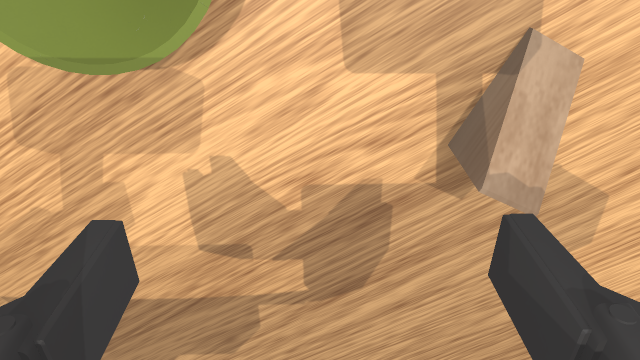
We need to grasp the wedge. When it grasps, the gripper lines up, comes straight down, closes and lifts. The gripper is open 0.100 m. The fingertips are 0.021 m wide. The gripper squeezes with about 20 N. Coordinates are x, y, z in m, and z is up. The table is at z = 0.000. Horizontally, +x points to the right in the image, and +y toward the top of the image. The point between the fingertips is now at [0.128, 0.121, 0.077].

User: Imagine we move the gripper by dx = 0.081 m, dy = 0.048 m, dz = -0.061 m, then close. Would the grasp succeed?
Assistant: No
